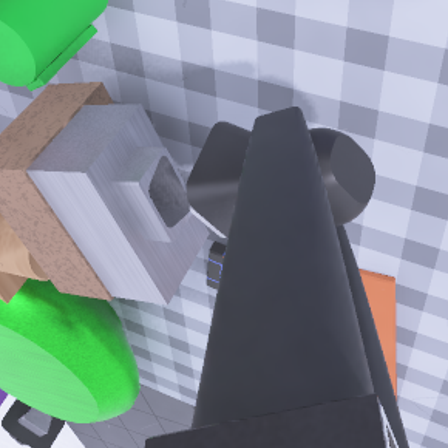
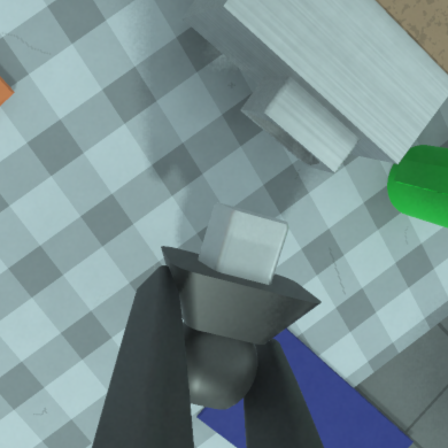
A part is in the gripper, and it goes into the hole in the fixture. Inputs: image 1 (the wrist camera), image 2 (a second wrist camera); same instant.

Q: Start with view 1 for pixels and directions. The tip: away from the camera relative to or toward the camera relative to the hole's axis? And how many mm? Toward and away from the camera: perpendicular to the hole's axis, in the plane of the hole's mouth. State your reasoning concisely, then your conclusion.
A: View 1: tip at [212, 209], hole at [168, 195]
View 2: tip at [256, 214], hole at [287, 141]
Let g be the gap along the axis, d the offset away from view 1's camera, and s the offset downward in view 1
s ≈ 2.8 mm
In view 1 it looks 10.9 mm out along the axis: 0.8 g + 0.61 d - 0.01 s = 10.9
In view 2 it looks 4.1 mm across the axis (right is positive): -0.94 d - 0.33 s = 4.1
Solving: g = 17.7 mm, d = -5.3 mm
Answer: 5.3 mm toward
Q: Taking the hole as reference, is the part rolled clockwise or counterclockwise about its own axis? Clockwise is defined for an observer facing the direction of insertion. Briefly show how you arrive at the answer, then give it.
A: Across its tip, its midline runs from [188, 189] to [235, 228]
Matched to the hole, that would run from [190, 185] to [233, 232]
So it's rolled about 8° counterclockwise
Answer: counterclockwise
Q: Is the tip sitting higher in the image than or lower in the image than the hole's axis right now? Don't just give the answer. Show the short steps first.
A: Tip at [212, 209], hole at [168, 195]
Gap along the axis ≈ 17.7 mm
Pushed straight in, it lands at [155, 205]
Its miss has a component of 10.8 px down in the image
Scale that way ≈ 3.83 px/mm
Offset = 10.8 / 3.83 = 2.8 mm
Answer: lower
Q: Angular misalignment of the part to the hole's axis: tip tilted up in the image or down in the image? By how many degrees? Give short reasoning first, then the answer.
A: Tip at [212, 209]
30 mm back along its center line: [302, 183]
If it were straight, that would be at [323, 217]
The difference has a component of 31.8 px up in the image
At about 4.56 px/mm, that's 31.8 / 4.56 = 7.0 mm
Its rear end leans asin(7.0 / 30) = 13° that way, so its tip points down in the image
Answer: 13 deg down
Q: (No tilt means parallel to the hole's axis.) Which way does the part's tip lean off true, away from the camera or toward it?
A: Away
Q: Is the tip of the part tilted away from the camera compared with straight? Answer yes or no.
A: yes
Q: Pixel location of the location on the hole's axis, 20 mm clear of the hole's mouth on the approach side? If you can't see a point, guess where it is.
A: [232, 199]
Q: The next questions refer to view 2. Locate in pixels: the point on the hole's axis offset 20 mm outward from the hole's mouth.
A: [235, 213]
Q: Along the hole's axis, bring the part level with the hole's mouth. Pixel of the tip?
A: [304, 148]
